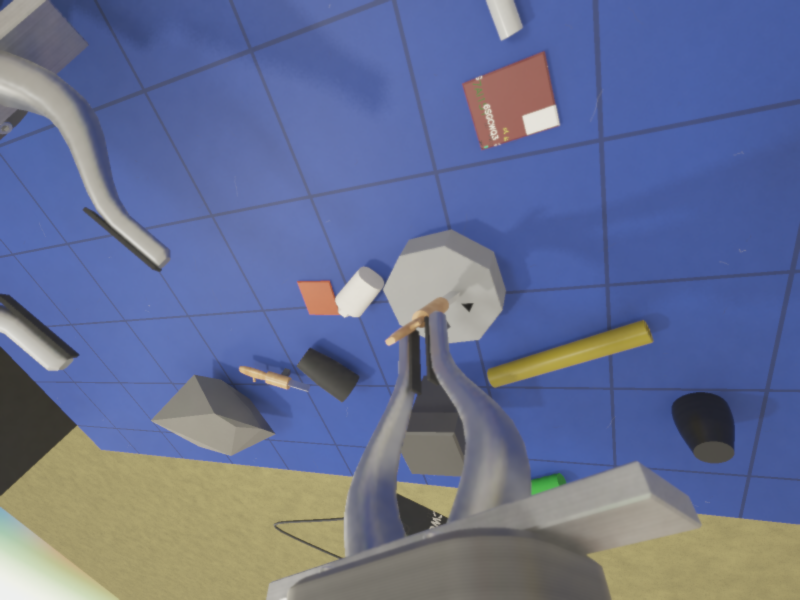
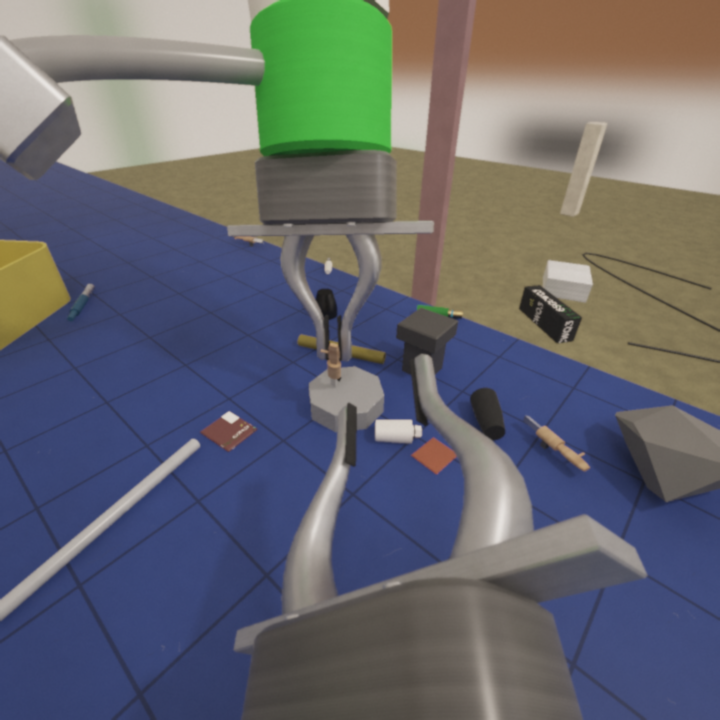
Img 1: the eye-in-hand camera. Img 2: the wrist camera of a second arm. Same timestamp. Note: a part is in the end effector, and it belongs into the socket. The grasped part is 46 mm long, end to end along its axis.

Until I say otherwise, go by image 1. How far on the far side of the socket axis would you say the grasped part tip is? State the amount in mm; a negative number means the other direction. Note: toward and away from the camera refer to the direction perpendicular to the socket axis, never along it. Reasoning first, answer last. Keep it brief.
Image 1: tip at x=456, y=294, socket at x=467, y=306
Image 2: tip at x=334, y=384, socket at x=338, y=379
Let g be the gap along the axis, d the offset away from image 1's camera, and s the offset to the right in image 1
s ≈ -6.1 mm
In image 1 it looks -3.6 mm out along the axis: 0.61 g + 0.79 d + 0.02 s = -3.6
In image 2 it looks -2.8 mm across the axis (right is positive): 0.94 d - 0.34 s = -2.8
Solving: g = 1.0 mm, d = -5.2 mm
Answer: -5.2
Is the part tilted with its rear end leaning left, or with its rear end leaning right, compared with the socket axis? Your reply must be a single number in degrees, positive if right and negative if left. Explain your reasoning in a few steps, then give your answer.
Tip at x=456, y=294
30 mm back along its center line: x=416, y=322
If it were straight, that would be at x=440, y=341
The difference has a component of 28.5 px left
At about 2.78 px/mm, that's 28.5 / 2.78 = 10.3 mm
Its rear end leans asin(10.3 / 30) = 20° that way, so its tip points right
Answer: -20
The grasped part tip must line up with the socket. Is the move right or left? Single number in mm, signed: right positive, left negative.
6.1
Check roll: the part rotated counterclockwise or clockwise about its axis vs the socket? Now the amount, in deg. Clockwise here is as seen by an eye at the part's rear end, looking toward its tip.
Can't tell exactly from this view: probably between 17° clockwise and 11° counterclockwise. I'd look again from closer, or from another side.
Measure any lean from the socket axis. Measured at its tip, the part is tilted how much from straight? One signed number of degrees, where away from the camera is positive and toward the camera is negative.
+7°
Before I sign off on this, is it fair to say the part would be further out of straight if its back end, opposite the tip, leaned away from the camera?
No
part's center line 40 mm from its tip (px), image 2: x=333, y=350
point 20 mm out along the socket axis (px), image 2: x=337, y=355
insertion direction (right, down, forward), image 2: [-0.01, 0.81, 0.59]
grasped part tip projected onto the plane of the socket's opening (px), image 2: x=334, y=386
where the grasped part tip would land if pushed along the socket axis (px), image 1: x=456, y=292
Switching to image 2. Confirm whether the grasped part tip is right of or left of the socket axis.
left
